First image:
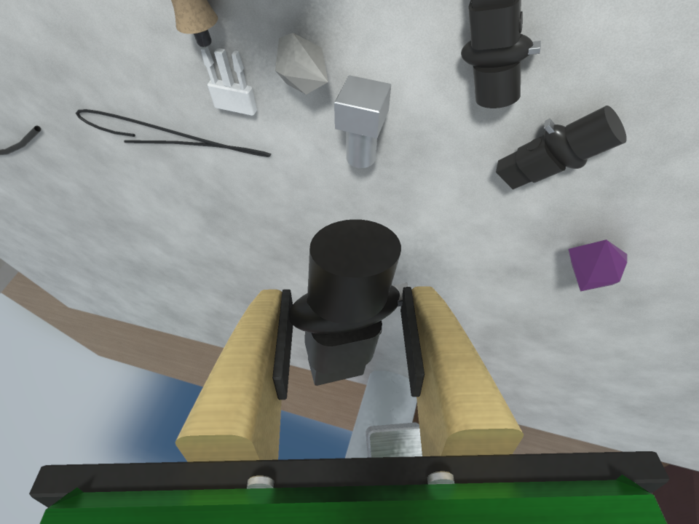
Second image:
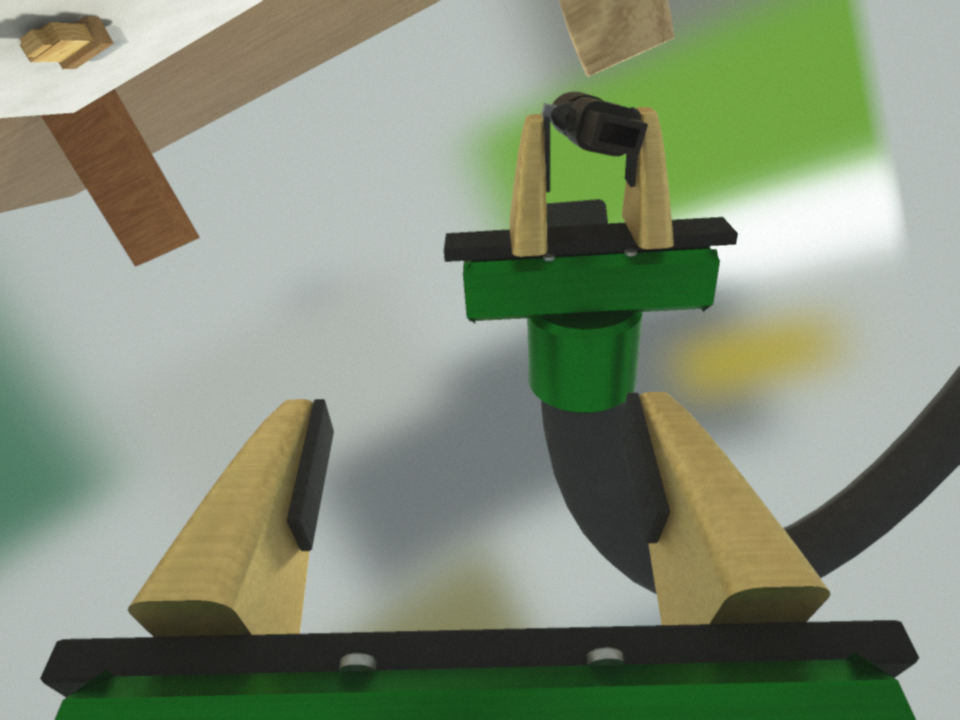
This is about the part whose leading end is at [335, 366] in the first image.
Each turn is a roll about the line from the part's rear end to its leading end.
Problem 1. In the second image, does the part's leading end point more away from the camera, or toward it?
toward
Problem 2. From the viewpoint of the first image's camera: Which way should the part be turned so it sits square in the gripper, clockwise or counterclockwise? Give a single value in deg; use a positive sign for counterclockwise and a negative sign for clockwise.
-15.3
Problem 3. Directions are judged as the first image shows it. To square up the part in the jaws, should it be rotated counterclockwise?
no
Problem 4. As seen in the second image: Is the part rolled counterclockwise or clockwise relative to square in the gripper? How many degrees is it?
15.3 degrees clockwise
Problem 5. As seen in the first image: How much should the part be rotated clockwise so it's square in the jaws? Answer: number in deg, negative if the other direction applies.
15.3
